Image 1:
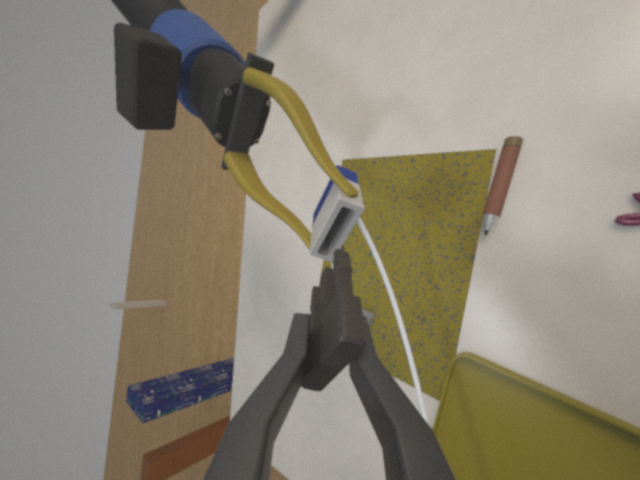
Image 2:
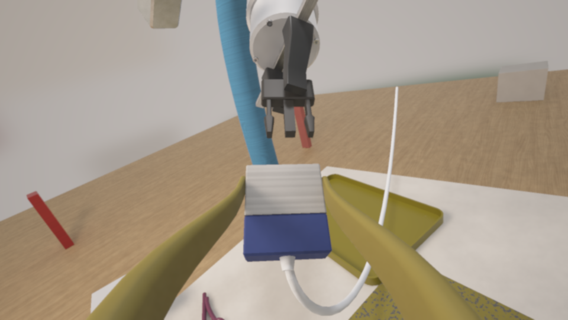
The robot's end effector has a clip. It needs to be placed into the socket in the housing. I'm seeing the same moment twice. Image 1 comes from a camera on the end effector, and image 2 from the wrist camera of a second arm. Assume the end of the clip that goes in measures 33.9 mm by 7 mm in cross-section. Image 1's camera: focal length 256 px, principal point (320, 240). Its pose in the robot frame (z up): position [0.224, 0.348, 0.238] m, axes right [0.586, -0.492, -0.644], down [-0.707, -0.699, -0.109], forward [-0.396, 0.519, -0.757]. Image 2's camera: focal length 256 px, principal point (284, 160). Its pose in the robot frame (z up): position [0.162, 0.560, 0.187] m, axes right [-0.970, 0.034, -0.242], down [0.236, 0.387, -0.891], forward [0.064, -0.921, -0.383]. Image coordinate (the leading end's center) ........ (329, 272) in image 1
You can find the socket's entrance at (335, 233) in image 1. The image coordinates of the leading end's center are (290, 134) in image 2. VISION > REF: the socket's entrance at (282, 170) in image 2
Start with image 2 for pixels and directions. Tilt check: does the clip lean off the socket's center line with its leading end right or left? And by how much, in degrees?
0°
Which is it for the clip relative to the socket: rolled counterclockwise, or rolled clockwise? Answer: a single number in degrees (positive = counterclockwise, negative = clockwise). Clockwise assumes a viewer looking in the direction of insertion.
0
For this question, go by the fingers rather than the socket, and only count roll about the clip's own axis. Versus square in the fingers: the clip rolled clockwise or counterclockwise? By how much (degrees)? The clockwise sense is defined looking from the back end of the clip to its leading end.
21° clockwise
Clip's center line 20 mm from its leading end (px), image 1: (329, 304)
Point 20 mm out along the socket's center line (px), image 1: (336, 256)
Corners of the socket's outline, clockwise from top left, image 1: (342, 205), (356, 211), (329, 257), (316, 253)
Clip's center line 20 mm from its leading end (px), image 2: (288, 111)
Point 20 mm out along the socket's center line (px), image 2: (281, 143)
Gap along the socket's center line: 26.2 mm
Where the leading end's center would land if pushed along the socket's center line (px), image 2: (293, 169)
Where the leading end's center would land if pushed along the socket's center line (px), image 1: (329, 240)
